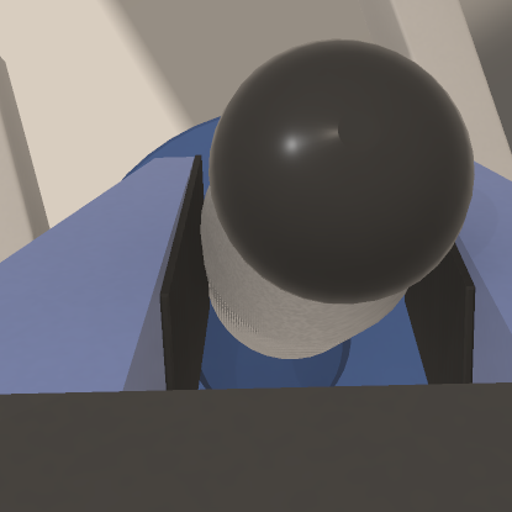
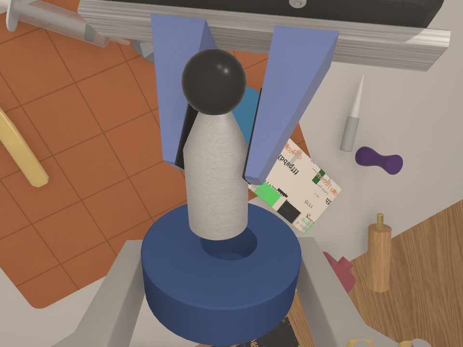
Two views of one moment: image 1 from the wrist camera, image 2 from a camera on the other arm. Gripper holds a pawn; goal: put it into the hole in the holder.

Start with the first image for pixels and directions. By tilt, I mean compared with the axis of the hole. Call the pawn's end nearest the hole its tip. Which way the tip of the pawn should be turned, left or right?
It should be turned to the right.
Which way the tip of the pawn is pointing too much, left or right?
It points too much to the left.
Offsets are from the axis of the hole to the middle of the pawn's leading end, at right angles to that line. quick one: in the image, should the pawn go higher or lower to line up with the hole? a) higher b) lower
b
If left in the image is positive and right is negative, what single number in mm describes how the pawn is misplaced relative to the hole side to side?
-2.7 mm
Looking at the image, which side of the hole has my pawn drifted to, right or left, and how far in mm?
Right, 2.7 mm
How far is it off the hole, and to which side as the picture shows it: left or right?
2.7 mm to the right
